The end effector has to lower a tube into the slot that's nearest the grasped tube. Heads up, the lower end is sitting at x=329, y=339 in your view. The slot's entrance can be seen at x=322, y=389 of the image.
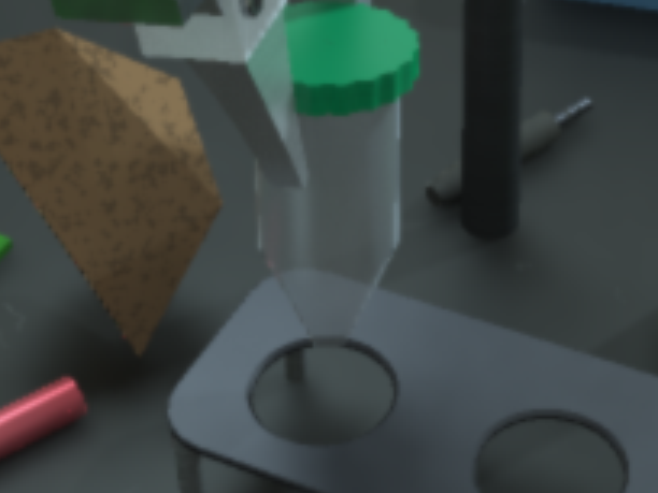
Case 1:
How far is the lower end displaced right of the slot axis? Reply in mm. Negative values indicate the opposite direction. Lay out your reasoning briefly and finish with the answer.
Lower end at x=329, y=339, slot at x=322, y=389
Gap along the axis ≈ 9.3 mm
Pushed straight in, it lands at x=331, y=374
Its miss has a component of 9.9 px right
Scale that way ≈ 5.25 px/mm
Offset = 9.9 / 5.25 = 1.9 mm
Answer: 1.9
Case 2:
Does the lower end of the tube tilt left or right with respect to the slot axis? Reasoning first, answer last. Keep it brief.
Lower end at x=329, y=339
50 mm back along its center line: x=326, y=107
If it were straight, that would be at x=315, y=130
The difference has a component of 12.7 px right
At about 5.84 px/mm, that's 12.7 / 5.84 = 2.2 mm
Its tail end leans asin(2.2 / 50) = 3° that way, so its lower end points left
Answer: left
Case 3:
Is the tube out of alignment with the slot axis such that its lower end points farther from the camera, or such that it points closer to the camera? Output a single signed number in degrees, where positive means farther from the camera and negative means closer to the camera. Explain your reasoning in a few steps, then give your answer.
Lower end at x=329, y=339
50 mm back along its center line: x=326, y=107
If it were straight, that would be at x=315, y=130
The difference has a component of 24.9 px farther from the camera
At about 3.55 px/mm, that's 24.9 / 3.55 = 7.0 mm
Its tail end leans asin(7.0 / 50) = 8° that way, so its lower end points closer to the camera
Answer: -8
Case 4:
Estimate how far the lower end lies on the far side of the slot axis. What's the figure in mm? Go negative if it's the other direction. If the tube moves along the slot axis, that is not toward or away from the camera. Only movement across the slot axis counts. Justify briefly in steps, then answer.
Lower end at x=329, y=339, slot at x=322, y=389
Gap along the axis ≈ 9.3 mm
Pushed straight in, it lands at x=331, y=374
Its miss has a component of 14.1 px farther from the camera
Scale that way ≈ 3.78 px/mm
Offset = 14.1 / 3.78 = 3.7 mm
Answer: 3.7
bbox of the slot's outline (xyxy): [252, 339, 393, 442]
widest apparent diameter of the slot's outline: 142 px
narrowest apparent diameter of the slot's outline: 102 px
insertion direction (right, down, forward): [0.02, 0.76, 0.65]
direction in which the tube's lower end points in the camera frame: [-0.01, 0.84, 0.54]
